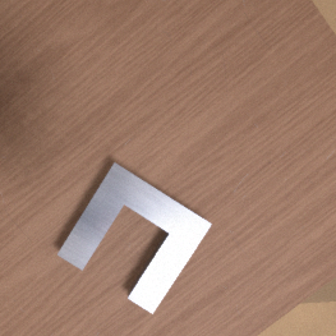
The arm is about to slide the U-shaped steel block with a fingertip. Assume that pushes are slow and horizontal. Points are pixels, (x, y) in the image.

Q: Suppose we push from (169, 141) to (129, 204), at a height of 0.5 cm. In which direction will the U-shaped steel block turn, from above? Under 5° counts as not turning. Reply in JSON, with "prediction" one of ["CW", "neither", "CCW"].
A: {"prediction": "CCW"}
